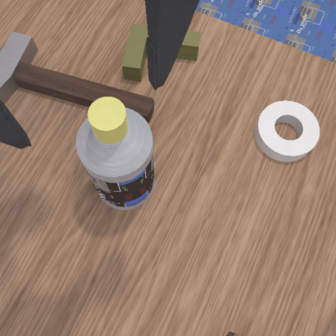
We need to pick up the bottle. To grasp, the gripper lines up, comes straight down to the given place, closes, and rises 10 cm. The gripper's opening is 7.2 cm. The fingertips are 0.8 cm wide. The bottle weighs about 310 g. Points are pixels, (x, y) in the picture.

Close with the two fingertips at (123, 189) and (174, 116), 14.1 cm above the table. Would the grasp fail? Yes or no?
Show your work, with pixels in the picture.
Way in: clear.
Between the pads: nothing. They close 1.9 cm to the side of it.
Answer: Yes
